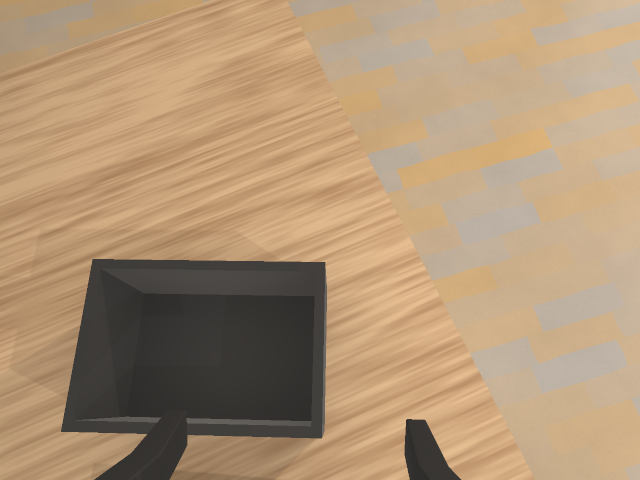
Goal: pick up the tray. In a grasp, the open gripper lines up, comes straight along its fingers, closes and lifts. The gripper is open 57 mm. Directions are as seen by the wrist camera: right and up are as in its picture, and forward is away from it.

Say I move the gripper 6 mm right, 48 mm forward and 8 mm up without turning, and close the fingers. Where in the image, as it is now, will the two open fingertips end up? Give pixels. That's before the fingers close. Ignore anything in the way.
(240, 353) and (397, 358)

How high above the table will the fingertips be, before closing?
58 mm

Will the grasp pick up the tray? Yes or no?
No

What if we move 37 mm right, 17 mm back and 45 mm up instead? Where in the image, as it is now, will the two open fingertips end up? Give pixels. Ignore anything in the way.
(327, 261) and (583, 267)

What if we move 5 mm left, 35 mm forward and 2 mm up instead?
(200, 382) and (370, 388)

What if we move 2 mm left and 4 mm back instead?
(174, 434) and (400, 443)

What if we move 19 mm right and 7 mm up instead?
(258, 402) and (477, 410)

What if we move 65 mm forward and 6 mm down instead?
(232, 379) and (375, 384)
